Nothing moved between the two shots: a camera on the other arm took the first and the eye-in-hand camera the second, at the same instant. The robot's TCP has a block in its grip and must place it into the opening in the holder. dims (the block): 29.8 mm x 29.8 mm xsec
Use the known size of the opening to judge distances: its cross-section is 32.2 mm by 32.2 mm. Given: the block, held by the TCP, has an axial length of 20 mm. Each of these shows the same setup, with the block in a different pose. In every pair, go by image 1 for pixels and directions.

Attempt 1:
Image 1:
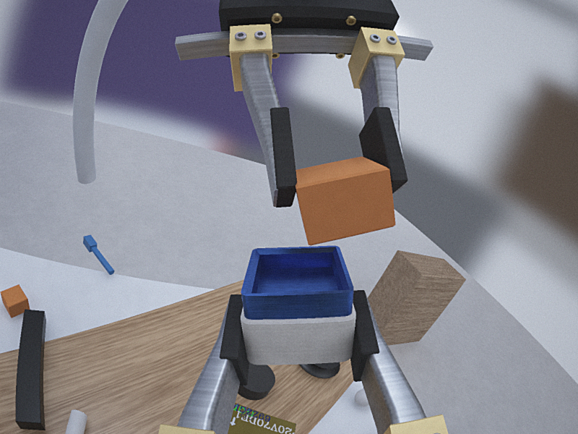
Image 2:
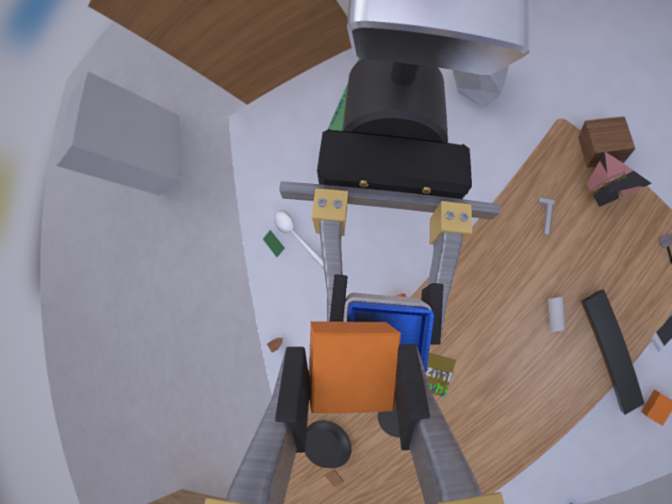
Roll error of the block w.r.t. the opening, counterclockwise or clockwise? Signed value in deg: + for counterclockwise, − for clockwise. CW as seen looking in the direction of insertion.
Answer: 3
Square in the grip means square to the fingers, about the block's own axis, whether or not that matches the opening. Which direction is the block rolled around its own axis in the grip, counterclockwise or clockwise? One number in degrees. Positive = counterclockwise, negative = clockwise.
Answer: -4
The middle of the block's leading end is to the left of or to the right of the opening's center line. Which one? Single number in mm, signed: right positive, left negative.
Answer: 18.0
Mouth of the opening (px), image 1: [296, 267]

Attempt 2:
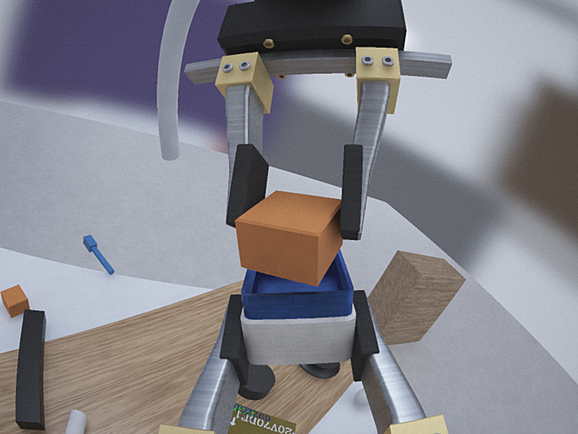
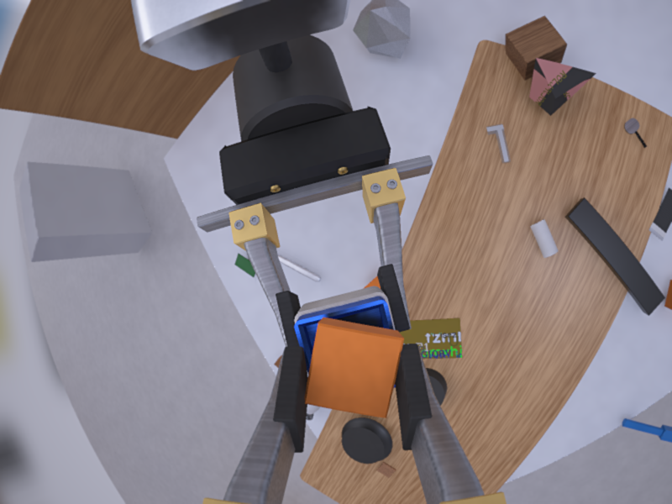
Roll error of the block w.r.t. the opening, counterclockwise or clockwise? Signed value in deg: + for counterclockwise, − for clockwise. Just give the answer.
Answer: -25
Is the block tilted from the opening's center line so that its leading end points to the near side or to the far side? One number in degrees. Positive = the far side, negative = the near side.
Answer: 7
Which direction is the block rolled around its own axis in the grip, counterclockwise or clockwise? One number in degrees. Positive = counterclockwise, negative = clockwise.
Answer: -12
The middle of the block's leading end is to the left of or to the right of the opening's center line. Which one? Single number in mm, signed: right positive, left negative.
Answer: -0.6
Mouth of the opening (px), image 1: [296, 267]
